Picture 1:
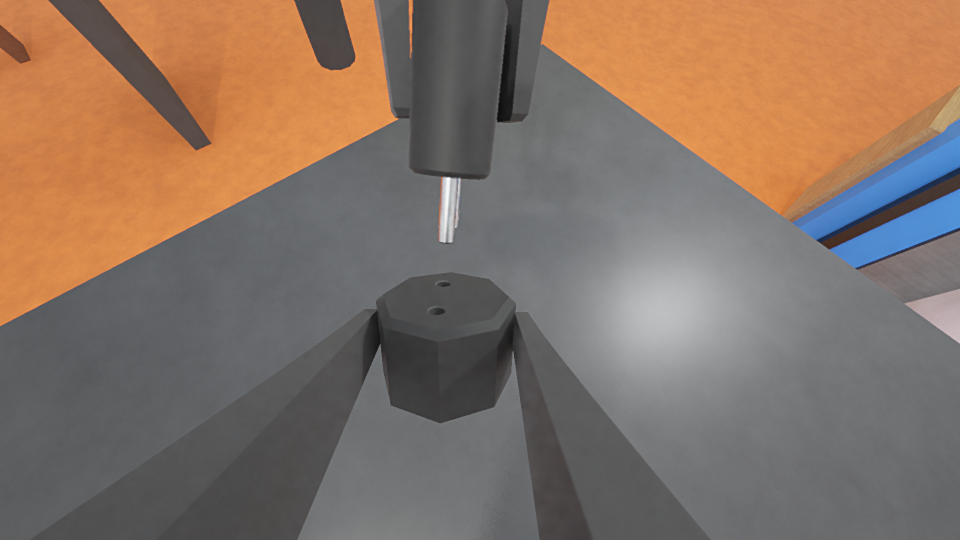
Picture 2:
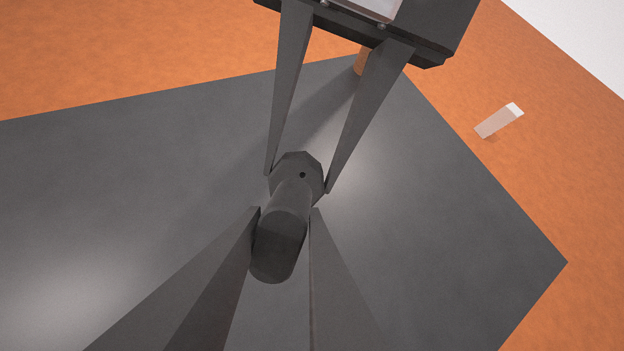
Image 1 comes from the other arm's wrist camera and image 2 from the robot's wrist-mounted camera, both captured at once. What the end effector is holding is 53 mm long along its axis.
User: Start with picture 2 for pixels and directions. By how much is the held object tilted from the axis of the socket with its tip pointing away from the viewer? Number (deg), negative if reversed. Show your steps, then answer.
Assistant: If it were straight, the held object would be seen about 23° from end-on
It's seen about 26° from end-on
Its back end leans 26 - 23 = 3° away from the viewer, so its tip points toward the viewer
Answer: -3
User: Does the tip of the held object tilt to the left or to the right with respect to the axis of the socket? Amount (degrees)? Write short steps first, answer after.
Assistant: Tip at (293, 196)
50 mm back along its center line: (276, 245)
If it were straight, that would be at (286, 242)
The difference has a component of 9.6 px to the left
At about 2.38 px/mm, that's 9.6 / 2.38 = 4.0 mm
Its back end leans asin(4.0 / 50) = 5° that way, so its tip points to the right
Answer: right, 5°
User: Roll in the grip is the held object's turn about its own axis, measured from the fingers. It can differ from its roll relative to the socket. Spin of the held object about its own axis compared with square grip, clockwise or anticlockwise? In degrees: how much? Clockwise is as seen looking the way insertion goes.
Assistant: clockwise, 16°
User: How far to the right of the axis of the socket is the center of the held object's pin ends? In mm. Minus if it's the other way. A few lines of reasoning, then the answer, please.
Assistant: Tip at (293, 196), socket at (298, 187)
Gap along the axis ≈ 20.0 mm
Pushed straight in, it lands at (295, 185)
Its miss has a component of 3.8 px to the left
Scale that way ≈ 1.36 px/mm
Offset = 3.8 / 1.36 = 2.8 mm
Answer: -2.8
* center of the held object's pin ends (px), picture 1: (448, 234)
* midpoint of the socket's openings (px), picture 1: (440, 295)
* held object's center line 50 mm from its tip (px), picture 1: (462, 33)
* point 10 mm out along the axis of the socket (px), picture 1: (439, 266)
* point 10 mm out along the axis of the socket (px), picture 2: (298, 192)
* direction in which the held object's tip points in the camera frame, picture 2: [0.06, -0.32, 0.95]
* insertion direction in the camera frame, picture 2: [-0.03, -0.29, 0.96]
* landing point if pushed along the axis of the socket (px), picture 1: (449, 296)
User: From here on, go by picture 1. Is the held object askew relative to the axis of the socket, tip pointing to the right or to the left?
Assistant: left
